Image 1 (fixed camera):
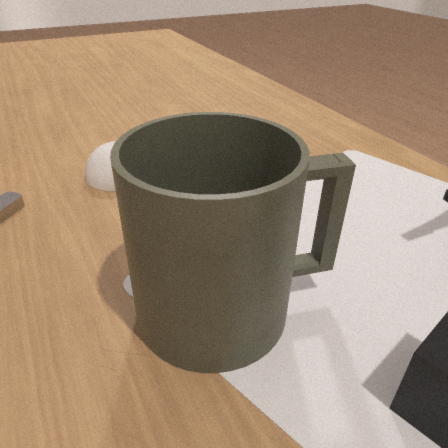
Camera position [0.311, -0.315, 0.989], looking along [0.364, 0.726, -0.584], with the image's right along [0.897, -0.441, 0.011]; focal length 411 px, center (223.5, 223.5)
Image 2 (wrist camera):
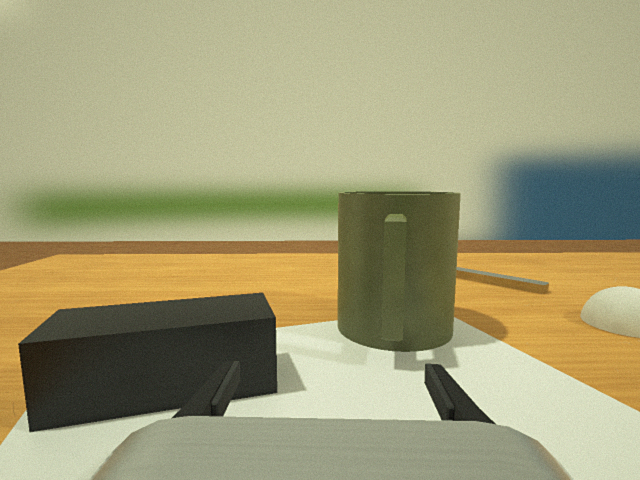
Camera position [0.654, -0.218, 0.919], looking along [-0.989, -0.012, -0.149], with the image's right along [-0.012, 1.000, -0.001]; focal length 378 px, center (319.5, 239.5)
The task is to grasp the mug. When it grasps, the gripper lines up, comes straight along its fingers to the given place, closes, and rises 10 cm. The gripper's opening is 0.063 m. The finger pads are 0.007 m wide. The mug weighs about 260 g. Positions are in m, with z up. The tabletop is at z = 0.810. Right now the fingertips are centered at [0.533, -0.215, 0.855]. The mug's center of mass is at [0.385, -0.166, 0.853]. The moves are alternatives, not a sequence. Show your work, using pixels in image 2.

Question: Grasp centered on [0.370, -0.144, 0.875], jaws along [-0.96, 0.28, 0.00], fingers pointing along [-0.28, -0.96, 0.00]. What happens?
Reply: Open fingertips: [421, 247] and [423, 234]
Their height above the table: 0.065 m
Way in: a finger hits the mug at [451, 253].
Answer: A finger hits the mug on the way in.

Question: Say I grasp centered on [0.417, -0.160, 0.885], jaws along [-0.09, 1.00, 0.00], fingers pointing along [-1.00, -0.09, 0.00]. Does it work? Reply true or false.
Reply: Open fingertips: [367, 237] and [464, 236]
Their height above the table: 0.075 m
Way in: clear.
The fingers overlap it by 0.031 m from their tips.
Width at the pads: 0.039 m
Once gripped, the pads press on it head-on.
Weight: about 260 g
Center of mass: [395, 273]
The pads can hold that.
Answer: true
